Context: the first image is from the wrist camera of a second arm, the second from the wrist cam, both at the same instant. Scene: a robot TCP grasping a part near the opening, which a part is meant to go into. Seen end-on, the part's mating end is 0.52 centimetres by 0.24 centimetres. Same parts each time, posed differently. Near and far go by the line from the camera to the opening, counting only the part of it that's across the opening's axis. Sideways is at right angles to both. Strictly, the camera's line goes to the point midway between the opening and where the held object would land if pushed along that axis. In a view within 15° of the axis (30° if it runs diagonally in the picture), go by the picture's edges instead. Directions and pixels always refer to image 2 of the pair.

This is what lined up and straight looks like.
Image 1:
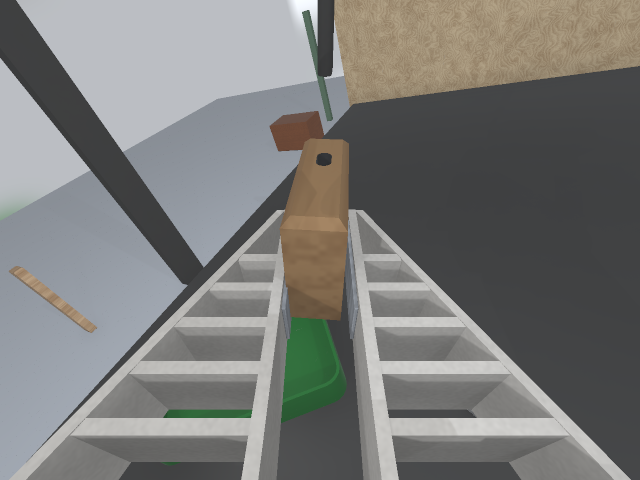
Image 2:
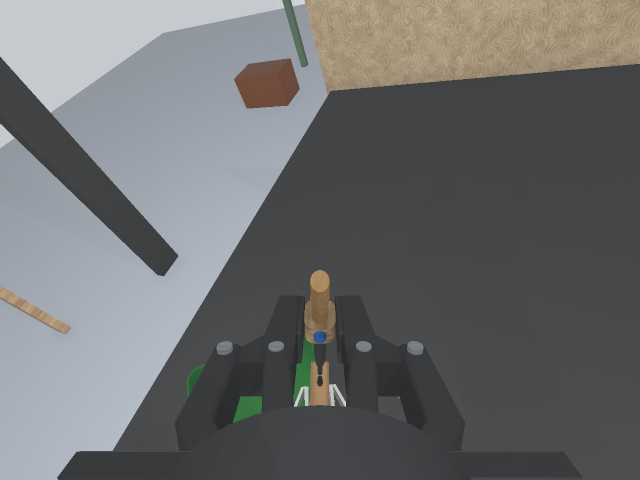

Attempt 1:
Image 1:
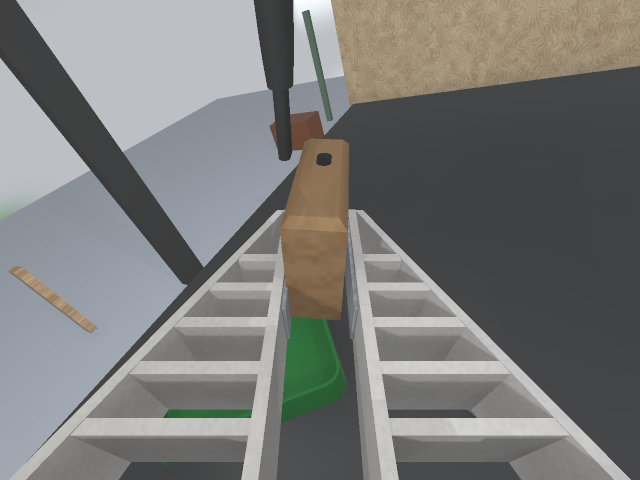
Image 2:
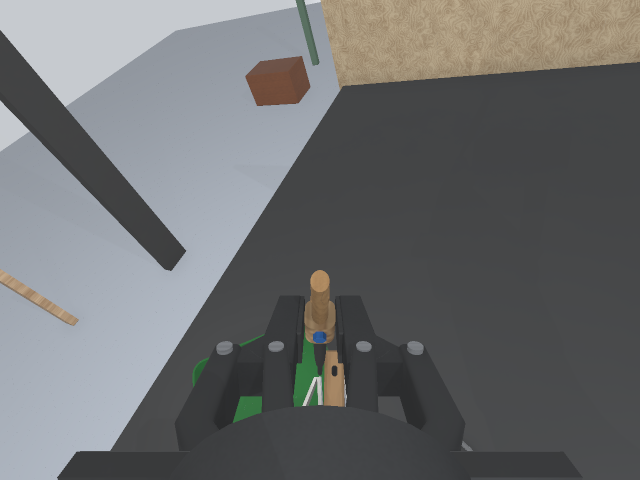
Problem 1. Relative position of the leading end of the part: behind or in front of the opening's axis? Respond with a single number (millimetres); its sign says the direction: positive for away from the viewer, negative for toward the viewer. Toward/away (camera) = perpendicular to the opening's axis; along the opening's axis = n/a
-0.7
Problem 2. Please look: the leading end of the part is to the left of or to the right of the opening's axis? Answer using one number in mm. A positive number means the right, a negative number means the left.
-7.7
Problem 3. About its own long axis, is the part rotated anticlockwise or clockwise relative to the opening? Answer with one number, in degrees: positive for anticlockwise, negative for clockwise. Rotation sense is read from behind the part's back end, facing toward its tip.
1
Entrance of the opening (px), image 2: (334, 370)

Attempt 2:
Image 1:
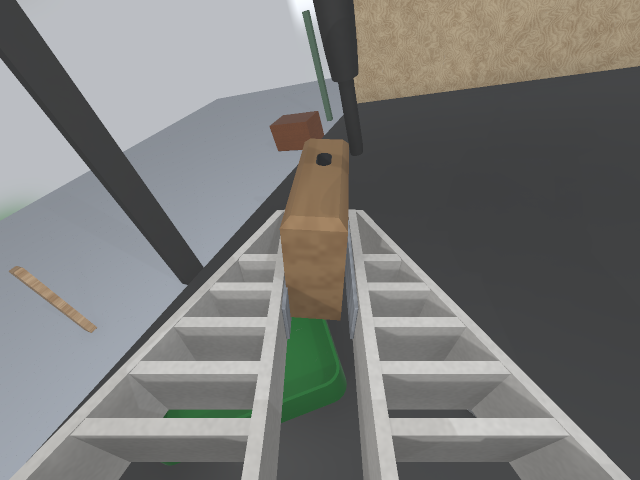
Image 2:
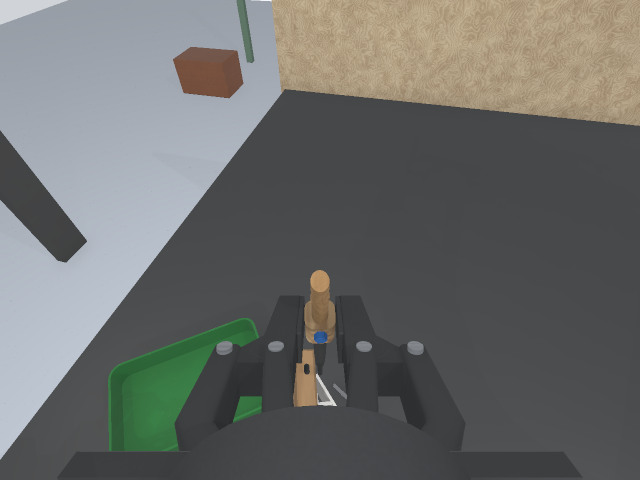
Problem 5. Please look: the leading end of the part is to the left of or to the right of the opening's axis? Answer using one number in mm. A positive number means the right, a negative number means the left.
6.4
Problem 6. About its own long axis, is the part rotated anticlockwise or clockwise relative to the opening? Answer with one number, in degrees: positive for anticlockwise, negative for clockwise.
-2
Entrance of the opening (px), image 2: (306, 369)

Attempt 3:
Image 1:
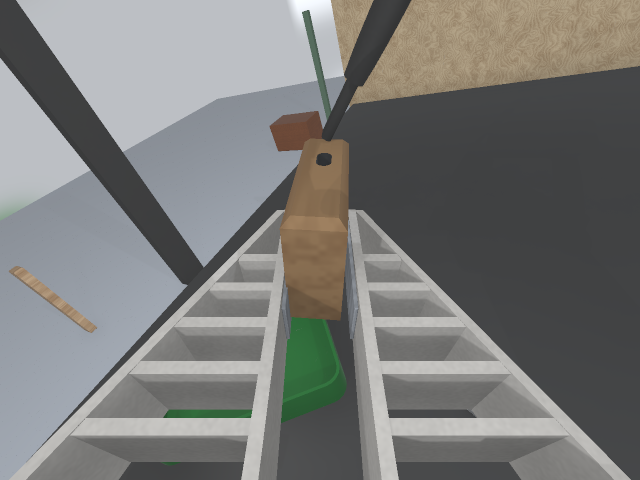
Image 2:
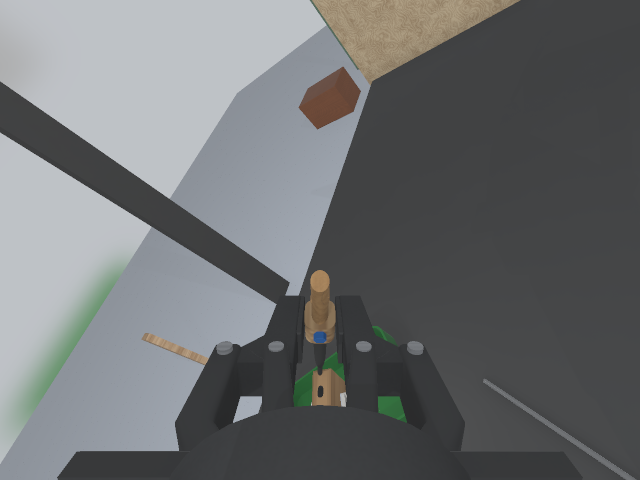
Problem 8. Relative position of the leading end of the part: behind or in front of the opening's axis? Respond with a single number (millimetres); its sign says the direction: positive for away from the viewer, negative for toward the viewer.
7.0
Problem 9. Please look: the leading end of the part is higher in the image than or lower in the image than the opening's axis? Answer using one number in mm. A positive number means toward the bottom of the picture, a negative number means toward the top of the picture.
-7.7
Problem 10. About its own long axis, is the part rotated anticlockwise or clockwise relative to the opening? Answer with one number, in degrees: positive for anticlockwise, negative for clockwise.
1
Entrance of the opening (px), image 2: (320, 391)

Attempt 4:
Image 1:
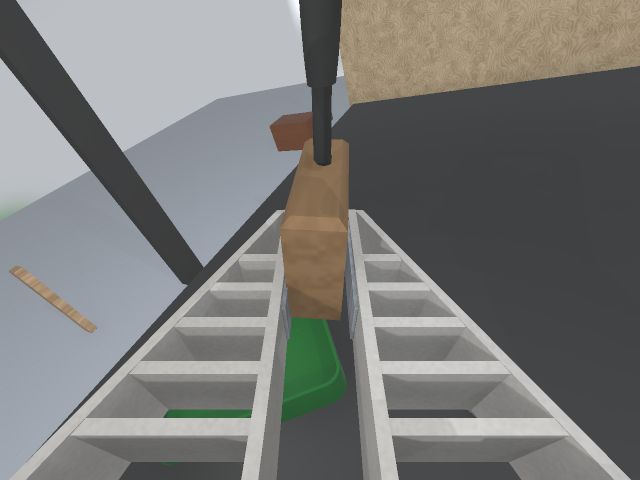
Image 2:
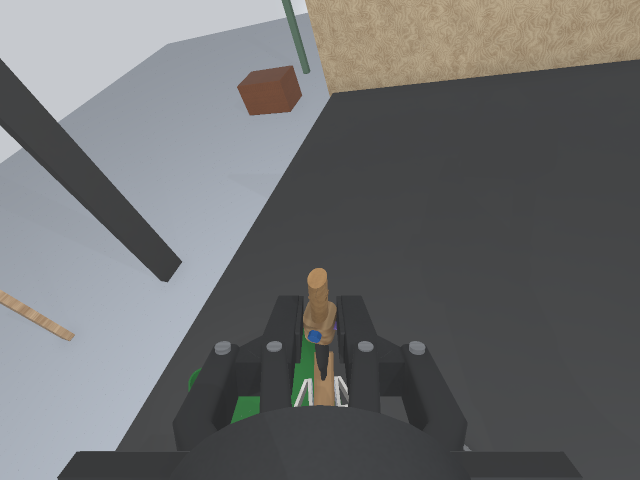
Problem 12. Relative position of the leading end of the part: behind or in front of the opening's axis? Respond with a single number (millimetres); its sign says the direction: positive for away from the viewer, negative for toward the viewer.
-3.0
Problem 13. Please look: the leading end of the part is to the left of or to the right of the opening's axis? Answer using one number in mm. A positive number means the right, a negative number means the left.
-0.1
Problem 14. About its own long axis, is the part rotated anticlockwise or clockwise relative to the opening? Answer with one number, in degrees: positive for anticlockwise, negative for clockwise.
-16
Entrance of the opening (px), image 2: (324, 371)

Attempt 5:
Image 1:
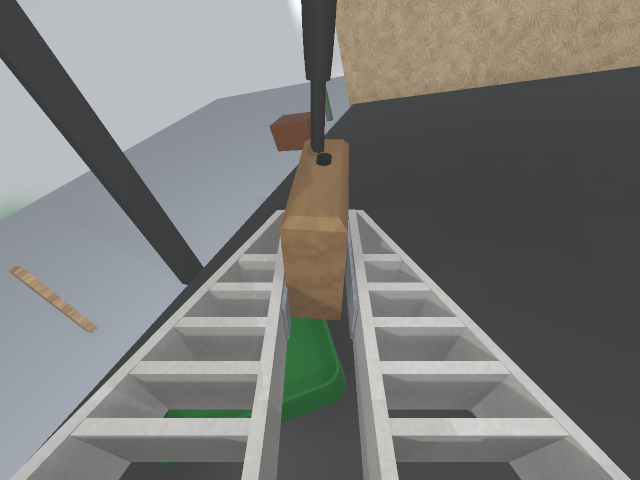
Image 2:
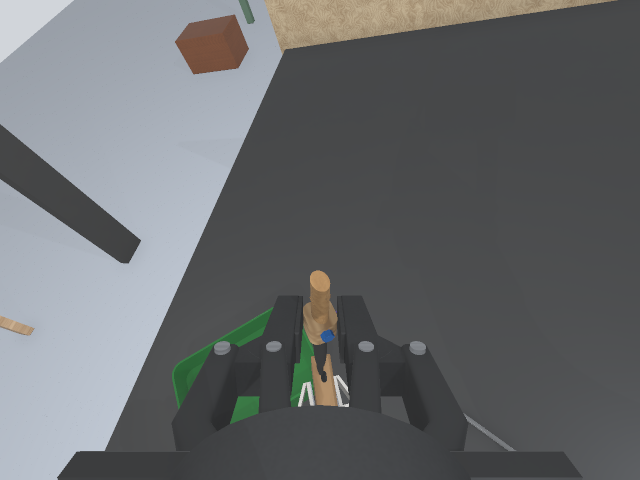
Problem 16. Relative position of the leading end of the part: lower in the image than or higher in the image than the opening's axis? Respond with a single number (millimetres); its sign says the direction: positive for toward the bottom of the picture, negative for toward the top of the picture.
-2.7
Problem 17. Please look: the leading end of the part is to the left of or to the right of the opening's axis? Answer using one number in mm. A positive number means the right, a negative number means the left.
-2.0
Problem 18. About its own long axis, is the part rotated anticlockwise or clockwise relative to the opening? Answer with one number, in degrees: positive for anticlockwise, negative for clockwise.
14
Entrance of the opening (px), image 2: (323, 376)
